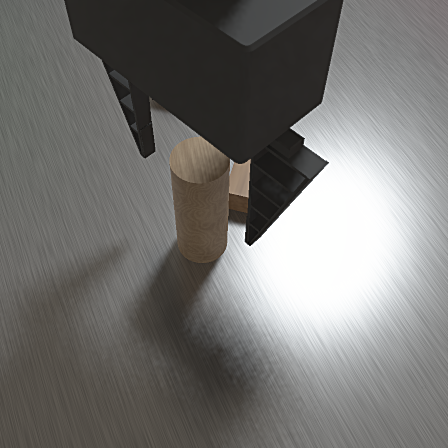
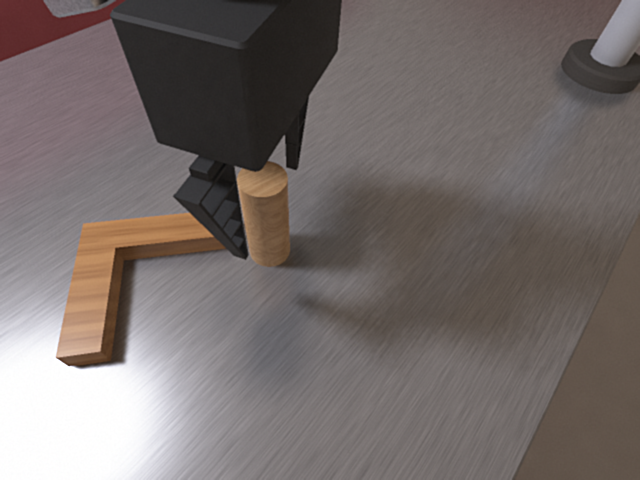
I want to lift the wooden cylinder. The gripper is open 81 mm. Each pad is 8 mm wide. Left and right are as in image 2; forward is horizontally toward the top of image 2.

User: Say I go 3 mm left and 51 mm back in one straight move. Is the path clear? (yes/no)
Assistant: no
